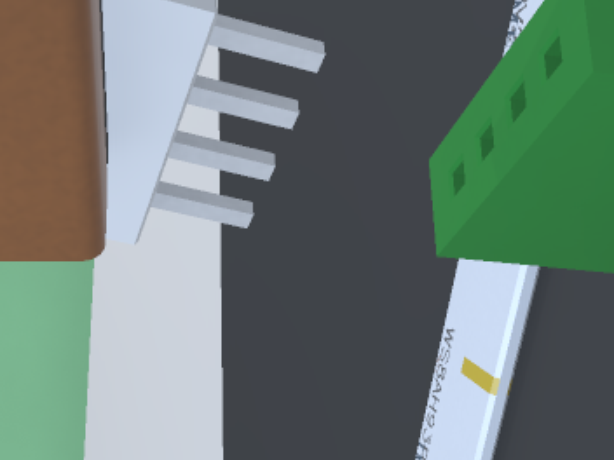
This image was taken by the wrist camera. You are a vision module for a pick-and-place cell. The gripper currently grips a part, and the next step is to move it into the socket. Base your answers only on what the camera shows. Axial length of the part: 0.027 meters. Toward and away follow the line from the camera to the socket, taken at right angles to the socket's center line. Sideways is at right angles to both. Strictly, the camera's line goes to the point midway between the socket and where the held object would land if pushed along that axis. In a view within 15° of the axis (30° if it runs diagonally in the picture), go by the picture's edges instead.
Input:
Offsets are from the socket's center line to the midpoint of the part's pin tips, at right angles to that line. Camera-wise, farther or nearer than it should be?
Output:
Farther
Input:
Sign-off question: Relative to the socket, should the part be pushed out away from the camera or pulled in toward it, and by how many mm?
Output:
In toward the camera, 3.5 mm
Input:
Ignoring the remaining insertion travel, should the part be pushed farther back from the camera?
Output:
No.
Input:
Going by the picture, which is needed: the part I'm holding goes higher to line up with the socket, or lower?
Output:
higher
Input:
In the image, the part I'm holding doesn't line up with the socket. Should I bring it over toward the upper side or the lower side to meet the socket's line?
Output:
upper
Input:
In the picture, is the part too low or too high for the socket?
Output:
It's too low in the picture.
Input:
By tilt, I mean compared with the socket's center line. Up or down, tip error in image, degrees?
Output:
Down 7°
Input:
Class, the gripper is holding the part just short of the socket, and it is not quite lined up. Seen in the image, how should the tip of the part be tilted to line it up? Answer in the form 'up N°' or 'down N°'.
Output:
up 7°
